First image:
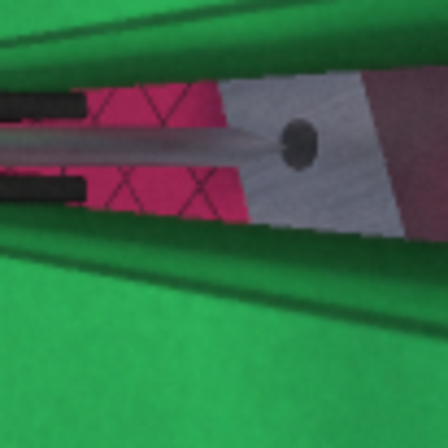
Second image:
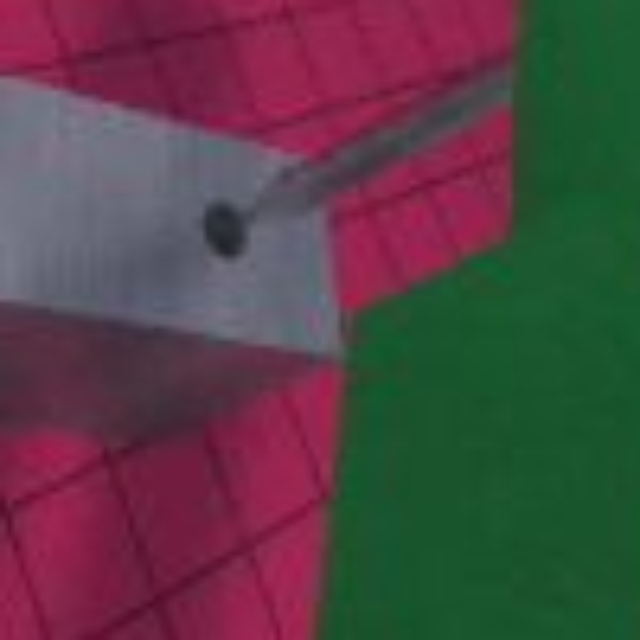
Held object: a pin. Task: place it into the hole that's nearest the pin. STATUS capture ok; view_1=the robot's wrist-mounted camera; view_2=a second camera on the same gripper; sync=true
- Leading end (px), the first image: x=284, y=147
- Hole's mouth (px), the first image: x=298, y=144
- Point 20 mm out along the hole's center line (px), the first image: x=156, y=142
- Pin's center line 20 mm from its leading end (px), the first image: x=140, y=146
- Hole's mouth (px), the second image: x=225, y=230
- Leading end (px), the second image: x=238, y=223
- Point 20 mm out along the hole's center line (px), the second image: x=362, y=154
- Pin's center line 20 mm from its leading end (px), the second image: x=377, y=147
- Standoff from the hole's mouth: 3 mm
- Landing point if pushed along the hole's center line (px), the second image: x=222, y=232
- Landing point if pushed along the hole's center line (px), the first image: x=302, y=147
